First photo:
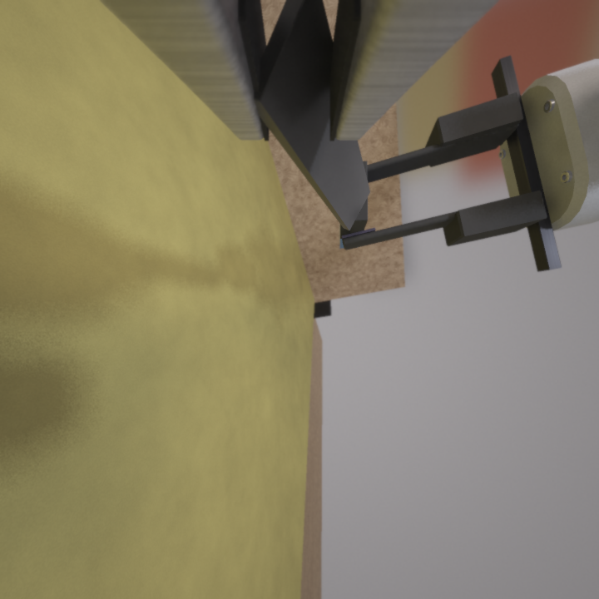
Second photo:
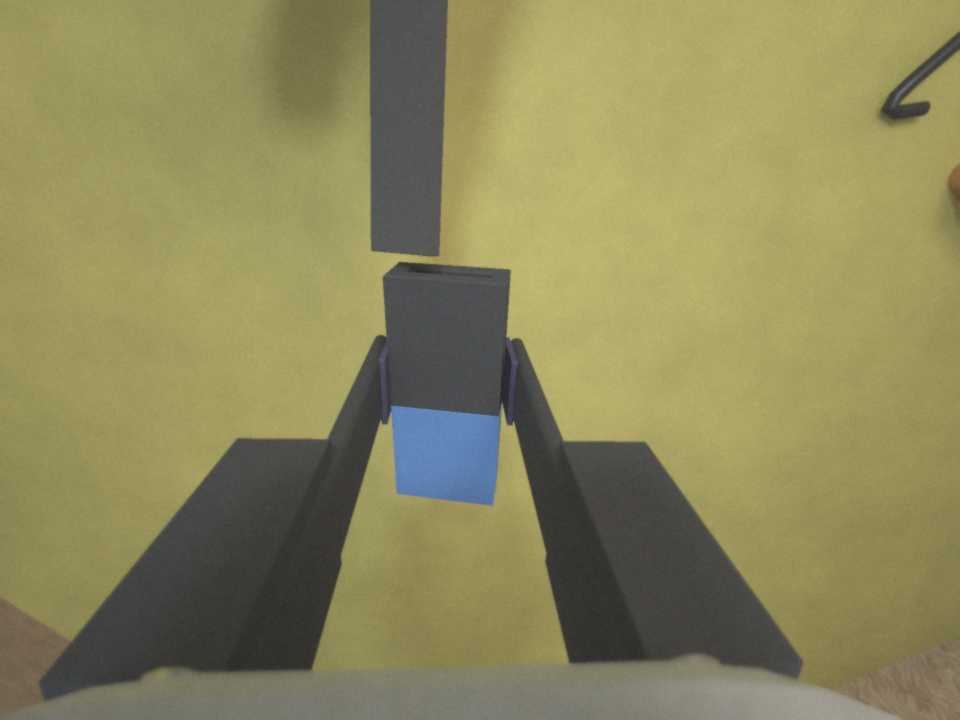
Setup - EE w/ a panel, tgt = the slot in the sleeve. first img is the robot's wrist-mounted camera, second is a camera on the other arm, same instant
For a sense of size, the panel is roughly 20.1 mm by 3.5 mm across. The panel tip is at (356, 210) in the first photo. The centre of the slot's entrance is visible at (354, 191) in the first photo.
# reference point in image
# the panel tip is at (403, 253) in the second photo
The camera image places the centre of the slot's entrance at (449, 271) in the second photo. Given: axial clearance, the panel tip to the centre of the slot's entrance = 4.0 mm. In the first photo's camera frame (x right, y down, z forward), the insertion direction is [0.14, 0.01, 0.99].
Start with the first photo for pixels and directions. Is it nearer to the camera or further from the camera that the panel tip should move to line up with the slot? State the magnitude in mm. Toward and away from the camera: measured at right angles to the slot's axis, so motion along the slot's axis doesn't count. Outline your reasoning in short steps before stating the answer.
The first photo: tip at (356, 210), slot at (354, 191)
The second photo: tip at (403, 253), slot at (449, 271)
Let g be the gap along the axis, d the offset away from the first photo's camera, and s the offset to the right in the first photo
s ≈ 2.8 mm
In the first photo it looks -8.5 mm out along the axis: 0.39 g + 0.92 d - 0.02 s = -8.5
In the second photo it looks 4.2 mm out along the axis: 0.96 g - 0.1 d - 0.26 s = 4.2
Solving: g = 4.0 mm, d = -10.9 mm
Answer: further, 10.9 mm

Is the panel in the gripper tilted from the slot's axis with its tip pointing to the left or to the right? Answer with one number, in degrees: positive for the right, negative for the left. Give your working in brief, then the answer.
Tip at (356, 210)
50 mm back along its center line: (332, 158)
If it were straight, that would be at (369, 152)
The difference has a component of 34.9 px to the left
At about 3.36 px/mm, that's 34.9 / 3.36 = 10.4 mm
Its back end leans asin(10.4 / 50) = 12° that way, so its tip points to the right
Answer: 12

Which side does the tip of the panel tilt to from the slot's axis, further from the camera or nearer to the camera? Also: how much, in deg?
further, 2 deg

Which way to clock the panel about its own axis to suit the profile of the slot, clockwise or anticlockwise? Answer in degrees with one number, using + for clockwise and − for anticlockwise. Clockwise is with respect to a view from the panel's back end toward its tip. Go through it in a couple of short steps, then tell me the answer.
Across its tip, its midline runs from (346, 229) to (367, 190)
Matched to the slot, that would run from (356, 231) to (356, 189)
So it's rolled about 30° clockwise
Answer: -30

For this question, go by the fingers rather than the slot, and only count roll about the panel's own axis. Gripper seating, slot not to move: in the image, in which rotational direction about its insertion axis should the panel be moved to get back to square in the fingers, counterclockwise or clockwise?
Counterclockwise

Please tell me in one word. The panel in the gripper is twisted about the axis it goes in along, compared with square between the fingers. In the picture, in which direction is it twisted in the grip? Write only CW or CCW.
CW
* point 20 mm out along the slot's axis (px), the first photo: (357, 171)
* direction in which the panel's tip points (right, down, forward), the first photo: [0.35, 0.00, 0.94]
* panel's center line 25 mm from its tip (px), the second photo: (405, 142)
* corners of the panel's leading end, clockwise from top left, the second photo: (370, 251), (381, 251), (439, 256), (429, 256)
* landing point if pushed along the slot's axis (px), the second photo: (404, 269)
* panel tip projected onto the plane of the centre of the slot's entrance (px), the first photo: (356, 213)
